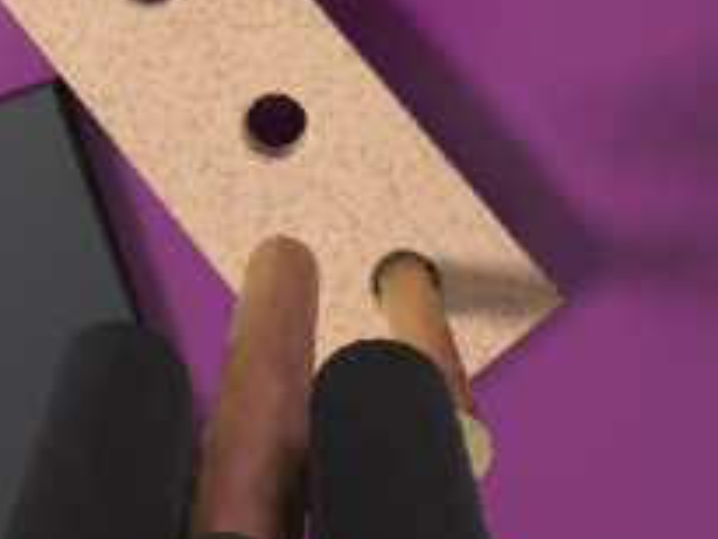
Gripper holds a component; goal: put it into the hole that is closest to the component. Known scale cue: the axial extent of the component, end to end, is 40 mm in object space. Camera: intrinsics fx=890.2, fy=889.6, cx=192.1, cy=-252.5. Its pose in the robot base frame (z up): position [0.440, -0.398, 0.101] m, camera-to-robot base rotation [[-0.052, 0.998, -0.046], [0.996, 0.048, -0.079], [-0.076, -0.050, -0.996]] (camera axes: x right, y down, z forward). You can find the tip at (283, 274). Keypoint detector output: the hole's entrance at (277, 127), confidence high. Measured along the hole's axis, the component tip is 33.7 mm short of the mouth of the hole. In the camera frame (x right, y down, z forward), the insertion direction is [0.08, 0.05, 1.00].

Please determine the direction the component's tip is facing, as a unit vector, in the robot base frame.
[0.09, 0.10, -0.99]
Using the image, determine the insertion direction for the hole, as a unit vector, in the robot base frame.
[0.00, 0.00, -1.00]
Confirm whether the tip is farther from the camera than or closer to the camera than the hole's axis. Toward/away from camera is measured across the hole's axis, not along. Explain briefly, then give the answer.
Tip at (283, 274), hole at (277, 127)
Gap along the axis ≈ 33.7 mm
Pushed straight in, it lands at (277, 139)
Its miss has a component of 11.3 px farther from the camera
Scale that way ≈ 7.62 px/mm
Offset = 11.3 / 7.62 = 1.5 mm
=> Farther
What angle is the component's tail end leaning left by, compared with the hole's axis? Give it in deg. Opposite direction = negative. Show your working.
Tip at (283, 274)
30 mm back along its center line: (251, 477)
If it were straight, that would be at (295, 532)
The difference has a component of 41.7 px left
At about 15.9 px/mm, that's 41.7 / 15.9 = 2.6 mm
Its tail end leans asin(2.6 / 30) = 5° that way, so its tip points right
=> 5
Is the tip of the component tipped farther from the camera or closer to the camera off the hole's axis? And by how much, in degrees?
Farther, 6°
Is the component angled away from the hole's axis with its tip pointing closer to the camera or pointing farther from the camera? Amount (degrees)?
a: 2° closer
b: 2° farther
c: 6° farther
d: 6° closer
c
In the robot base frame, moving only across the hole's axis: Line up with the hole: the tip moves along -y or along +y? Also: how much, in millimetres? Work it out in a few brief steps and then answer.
Move right ≈ 0.1 mm, along [-0.10, 1.00, 0.00]
Move farther from the camera ≈ -1.5 mm, along [1.00, 0.10, 0.00]
y: 0.1 × 1.0 + -1.5 × 0.1 = 0.0 mm
=> 0.0 mm
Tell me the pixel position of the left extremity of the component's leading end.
(246, 273)
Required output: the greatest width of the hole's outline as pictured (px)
66 px
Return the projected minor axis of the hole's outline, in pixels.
63 px
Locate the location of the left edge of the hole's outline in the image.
(245, 128)
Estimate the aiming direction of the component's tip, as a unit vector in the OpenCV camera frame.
[0.17, 0.15, 0.97]
